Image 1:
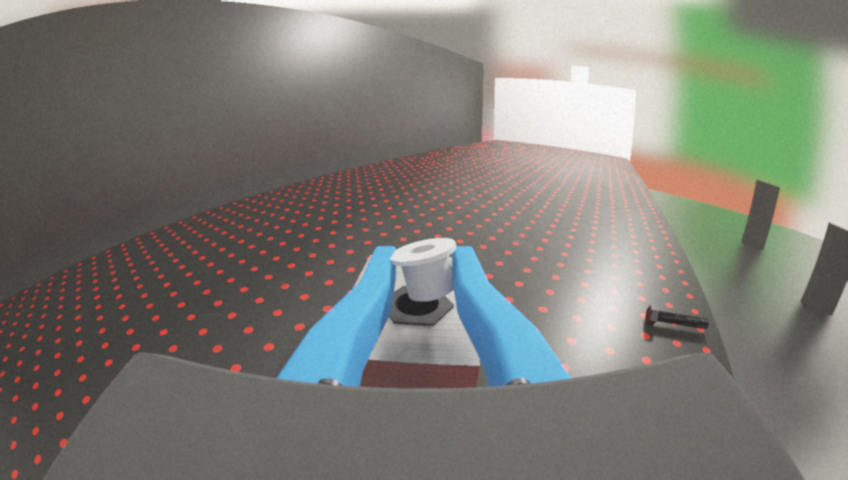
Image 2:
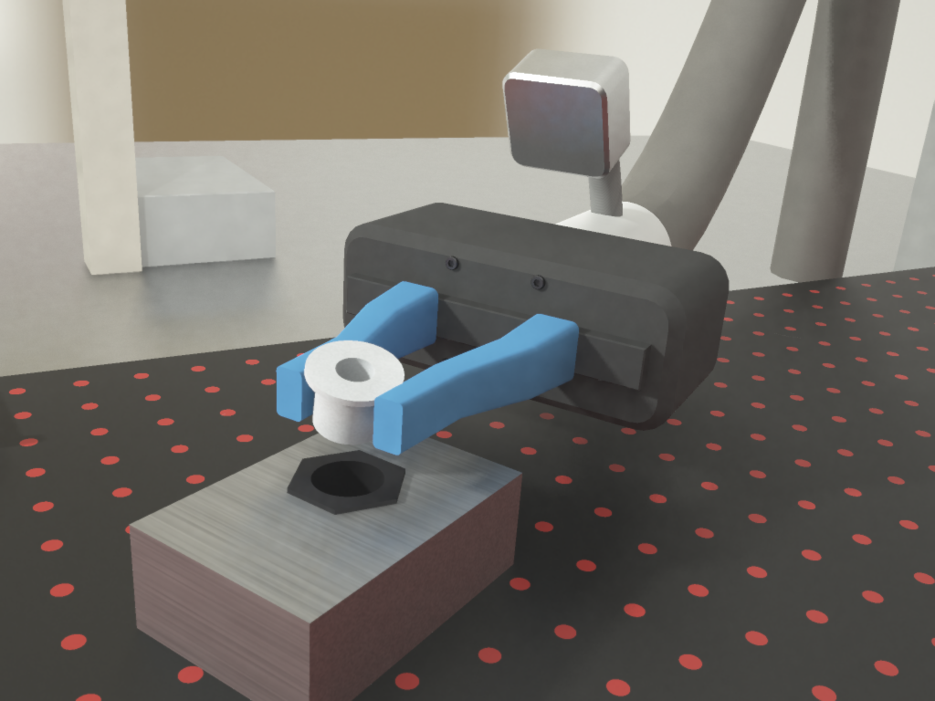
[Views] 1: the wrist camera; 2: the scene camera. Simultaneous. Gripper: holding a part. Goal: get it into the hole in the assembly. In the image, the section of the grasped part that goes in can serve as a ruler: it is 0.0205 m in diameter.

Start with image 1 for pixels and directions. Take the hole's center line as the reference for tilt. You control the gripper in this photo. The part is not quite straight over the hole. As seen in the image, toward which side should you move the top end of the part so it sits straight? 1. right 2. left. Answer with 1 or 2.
1
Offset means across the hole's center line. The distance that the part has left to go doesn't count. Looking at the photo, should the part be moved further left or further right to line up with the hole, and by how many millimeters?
Further left, 6.7 mm
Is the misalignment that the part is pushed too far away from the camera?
No
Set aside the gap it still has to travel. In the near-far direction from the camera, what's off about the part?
It's too near the camera.
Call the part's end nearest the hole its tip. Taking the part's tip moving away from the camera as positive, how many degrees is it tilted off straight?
-9°
